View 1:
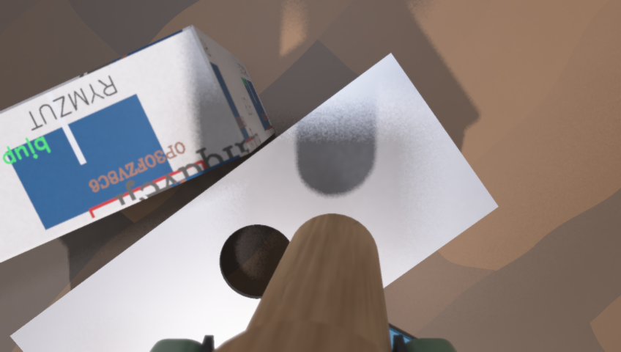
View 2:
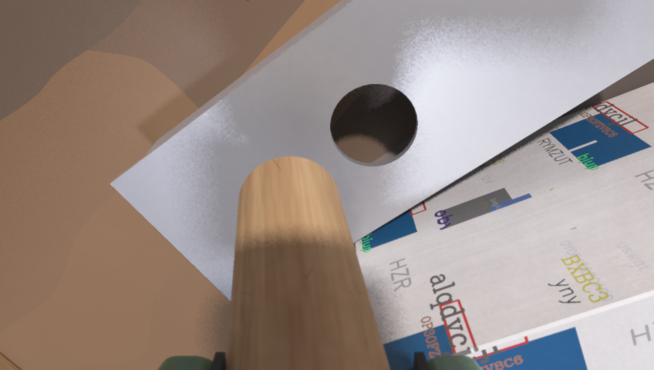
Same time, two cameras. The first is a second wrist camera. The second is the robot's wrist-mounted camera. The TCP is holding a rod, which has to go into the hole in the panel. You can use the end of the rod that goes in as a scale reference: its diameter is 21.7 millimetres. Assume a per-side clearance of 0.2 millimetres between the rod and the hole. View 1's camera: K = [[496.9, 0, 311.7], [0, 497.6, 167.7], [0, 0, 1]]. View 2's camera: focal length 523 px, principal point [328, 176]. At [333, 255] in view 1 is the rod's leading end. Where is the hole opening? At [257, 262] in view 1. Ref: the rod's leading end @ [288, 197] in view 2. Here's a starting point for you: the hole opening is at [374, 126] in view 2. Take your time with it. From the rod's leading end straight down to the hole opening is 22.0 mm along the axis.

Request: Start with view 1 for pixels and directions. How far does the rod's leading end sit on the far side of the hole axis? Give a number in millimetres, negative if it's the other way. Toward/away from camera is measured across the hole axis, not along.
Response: -10.1
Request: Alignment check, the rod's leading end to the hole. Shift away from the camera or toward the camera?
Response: away
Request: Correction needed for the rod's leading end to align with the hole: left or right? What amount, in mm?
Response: 19.6 mm left
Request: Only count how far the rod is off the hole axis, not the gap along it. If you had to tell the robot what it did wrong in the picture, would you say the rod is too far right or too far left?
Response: I'd say it's too far right.
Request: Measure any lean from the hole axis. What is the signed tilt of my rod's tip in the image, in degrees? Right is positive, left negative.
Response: 6°
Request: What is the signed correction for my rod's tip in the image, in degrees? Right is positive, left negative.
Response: -6°
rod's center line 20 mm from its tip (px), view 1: [328, 284]
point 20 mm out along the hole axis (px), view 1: [250, 287]
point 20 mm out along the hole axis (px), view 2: [382, 159]
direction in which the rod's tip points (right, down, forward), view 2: [-0.12, -0.43, 0.89]
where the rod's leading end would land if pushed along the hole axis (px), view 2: [293, 157]
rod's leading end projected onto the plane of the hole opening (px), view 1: [328, 233]
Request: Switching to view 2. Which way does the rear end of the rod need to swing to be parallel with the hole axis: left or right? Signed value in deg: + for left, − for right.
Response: 6
